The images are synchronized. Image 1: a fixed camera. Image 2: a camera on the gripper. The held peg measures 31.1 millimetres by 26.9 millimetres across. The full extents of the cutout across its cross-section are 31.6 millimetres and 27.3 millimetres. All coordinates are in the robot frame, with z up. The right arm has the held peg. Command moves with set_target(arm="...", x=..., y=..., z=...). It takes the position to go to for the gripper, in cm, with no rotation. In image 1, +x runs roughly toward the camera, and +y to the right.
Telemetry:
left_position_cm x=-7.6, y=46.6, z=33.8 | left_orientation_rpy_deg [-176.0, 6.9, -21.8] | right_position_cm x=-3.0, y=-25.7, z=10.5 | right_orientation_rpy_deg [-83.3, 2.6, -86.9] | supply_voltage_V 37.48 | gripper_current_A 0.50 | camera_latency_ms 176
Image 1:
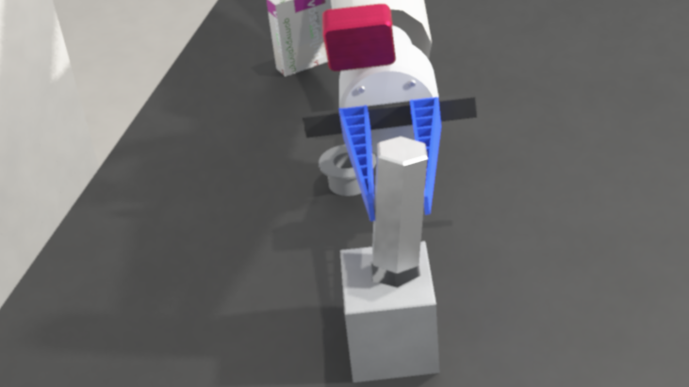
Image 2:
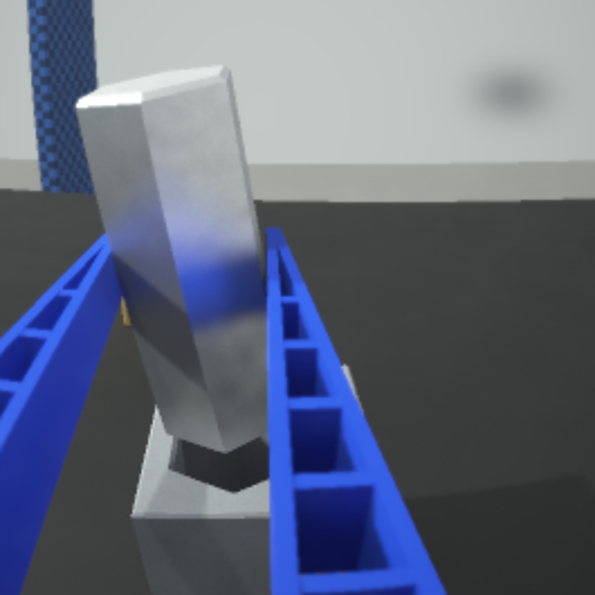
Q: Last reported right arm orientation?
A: [-83.3, 2.6, -86.9]
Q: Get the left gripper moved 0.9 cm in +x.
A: set_target(arm="left", x=-6.7, y=46.6, z=33.8)
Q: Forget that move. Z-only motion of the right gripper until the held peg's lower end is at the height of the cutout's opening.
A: set_target(arm="right", x=-3.0, y=-25.7, z=9.6)
